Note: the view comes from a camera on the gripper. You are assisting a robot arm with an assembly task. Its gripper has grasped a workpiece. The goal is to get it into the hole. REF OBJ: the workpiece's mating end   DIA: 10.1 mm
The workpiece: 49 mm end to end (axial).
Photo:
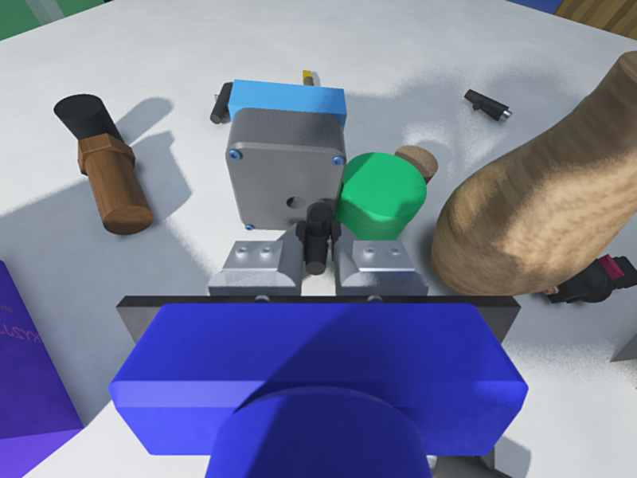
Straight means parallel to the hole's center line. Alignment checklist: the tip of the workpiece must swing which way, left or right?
left
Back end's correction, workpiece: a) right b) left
a
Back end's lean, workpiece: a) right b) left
b
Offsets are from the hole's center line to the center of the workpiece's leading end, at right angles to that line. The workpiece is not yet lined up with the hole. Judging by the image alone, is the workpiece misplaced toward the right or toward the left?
Toward the right
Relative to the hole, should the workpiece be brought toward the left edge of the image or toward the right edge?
It should be brought toward the left edge.
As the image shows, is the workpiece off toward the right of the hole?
Yes
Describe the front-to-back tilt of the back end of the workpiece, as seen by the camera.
Leaning toward the camera
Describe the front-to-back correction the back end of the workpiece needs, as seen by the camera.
Leaning away from the camera
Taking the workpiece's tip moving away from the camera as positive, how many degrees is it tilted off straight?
19°
